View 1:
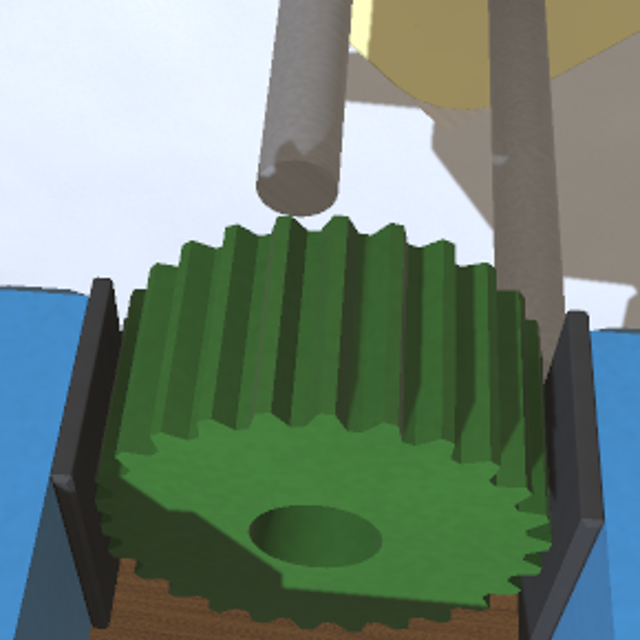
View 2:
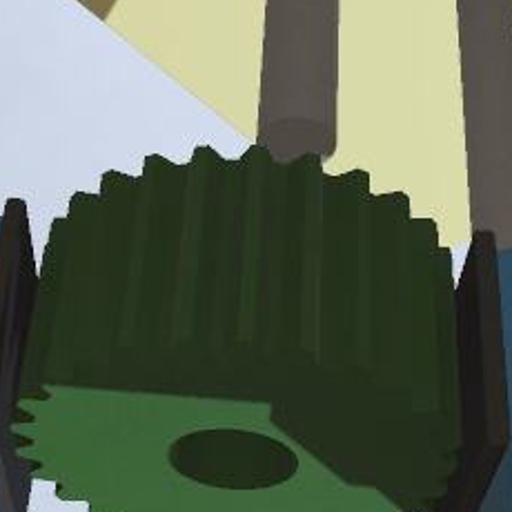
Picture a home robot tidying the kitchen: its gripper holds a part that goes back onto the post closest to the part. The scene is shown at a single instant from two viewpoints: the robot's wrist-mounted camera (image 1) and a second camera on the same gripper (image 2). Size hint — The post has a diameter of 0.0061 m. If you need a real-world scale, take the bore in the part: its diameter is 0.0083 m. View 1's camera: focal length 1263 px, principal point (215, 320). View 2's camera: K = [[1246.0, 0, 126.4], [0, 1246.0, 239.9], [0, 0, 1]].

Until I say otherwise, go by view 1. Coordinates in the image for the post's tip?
(297, 189)
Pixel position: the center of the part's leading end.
(328, 352)
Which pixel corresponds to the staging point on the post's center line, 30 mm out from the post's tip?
(260, 556)
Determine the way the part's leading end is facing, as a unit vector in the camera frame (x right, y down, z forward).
[0.11, -0.80, 0.59]
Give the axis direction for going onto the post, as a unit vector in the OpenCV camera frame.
[0.11, -0.80, 0.59]
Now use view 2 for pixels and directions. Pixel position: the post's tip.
(296, 143)
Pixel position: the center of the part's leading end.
(245, 278)
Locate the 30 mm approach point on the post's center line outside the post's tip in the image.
(280, 505)
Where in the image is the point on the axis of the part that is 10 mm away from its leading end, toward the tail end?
(236, 404)
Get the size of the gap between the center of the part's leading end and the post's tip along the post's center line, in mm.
13.8 mm
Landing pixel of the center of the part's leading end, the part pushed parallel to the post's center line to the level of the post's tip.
(255, 131)
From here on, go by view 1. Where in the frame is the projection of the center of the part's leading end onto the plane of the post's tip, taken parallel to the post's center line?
(339, 202)
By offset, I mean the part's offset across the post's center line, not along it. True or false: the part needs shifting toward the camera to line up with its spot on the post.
True
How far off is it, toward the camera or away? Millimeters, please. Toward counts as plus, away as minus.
-1.1 mm
